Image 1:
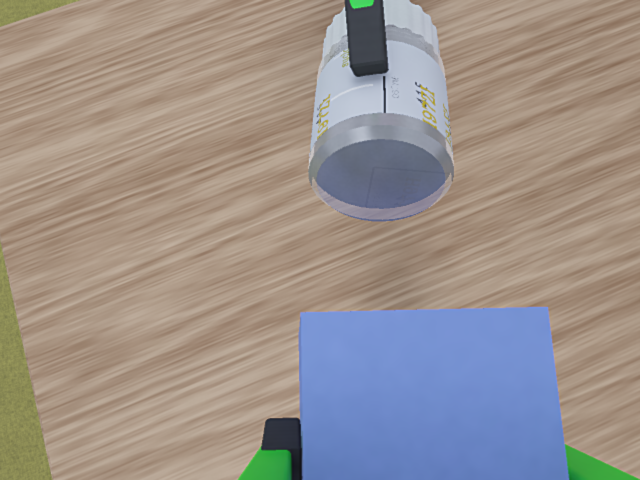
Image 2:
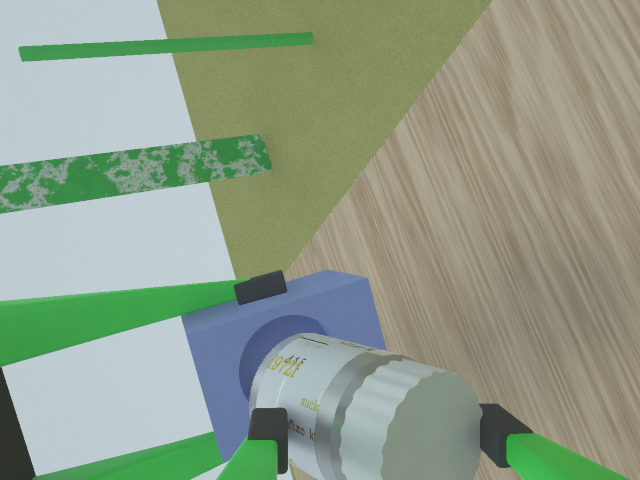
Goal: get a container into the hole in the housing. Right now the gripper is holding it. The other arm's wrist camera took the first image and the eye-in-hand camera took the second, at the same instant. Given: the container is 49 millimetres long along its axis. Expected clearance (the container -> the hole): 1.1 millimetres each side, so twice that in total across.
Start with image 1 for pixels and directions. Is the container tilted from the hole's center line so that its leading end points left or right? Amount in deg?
2° left

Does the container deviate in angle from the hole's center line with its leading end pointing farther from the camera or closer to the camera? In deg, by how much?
21° closer

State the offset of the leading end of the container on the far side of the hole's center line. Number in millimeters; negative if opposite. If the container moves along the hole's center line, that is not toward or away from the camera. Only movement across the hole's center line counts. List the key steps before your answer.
Image 1: leading end at (380, 184), hole at (394, 323)
Image 2: leading end at (298, 392), hole at (292, 368)
Let g be the gap along the axis, d the offset away from image 1's camera, and s the offset to the right in image 1
s ≈ -1.5 mm
In image 1 it looks 31.0 mm out along the axis: 1.0 g - 0.07 d = 31.0
In image 2 it looks 3.5 mm across the axis (down is positive): -0.78 d + 0.62 s = 3.5
Solving: g = 30.6 mm, d = -5.7 mm
Final answer: -5.7

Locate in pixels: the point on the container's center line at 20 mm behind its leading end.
(380, 121)

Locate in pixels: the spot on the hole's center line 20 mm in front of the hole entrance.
(389, 235)

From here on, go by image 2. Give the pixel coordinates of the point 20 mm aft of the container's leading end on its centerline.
(345, 411)

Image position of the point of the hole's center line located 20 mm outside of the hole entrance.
(308, 384)

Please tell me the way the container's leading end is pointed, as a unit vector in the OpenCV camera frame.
[-0.61, -0.01, 0.79]

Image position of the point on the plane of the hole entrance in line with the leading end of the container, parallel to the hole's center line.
(275, 366)

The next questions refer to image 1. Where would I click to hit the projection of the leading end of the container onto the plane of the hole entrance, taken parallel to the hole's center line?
(387, 321)

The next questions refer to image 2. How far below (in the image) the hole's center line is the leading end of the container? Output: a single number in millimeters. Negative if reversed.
-1.0

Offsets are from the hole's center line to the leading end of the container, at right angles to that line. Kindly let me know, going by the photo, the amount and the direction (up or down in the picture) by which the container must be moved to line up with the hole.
Down, 1.0 mm
